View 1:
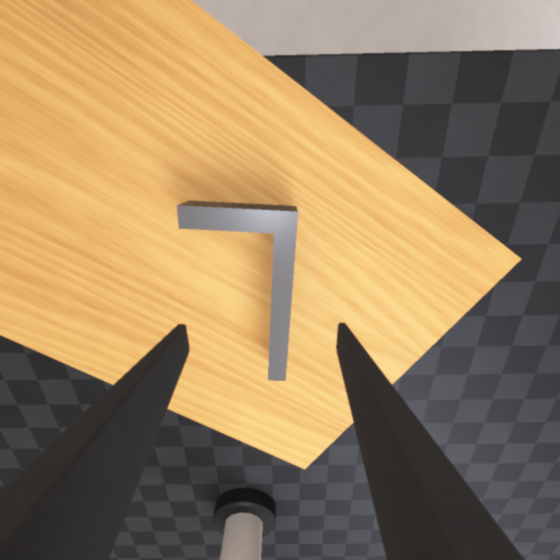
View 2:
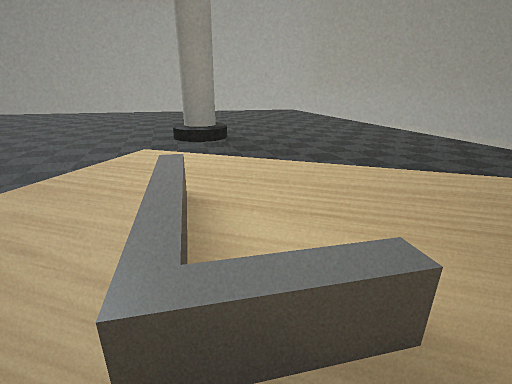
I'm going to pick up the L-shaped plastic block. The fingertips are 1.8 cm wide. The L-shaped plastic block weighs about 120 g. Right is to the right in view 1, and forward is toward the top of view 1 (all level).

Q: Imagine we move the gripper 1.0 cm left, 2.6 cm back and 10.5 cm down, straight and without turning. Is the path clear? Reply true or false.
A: true
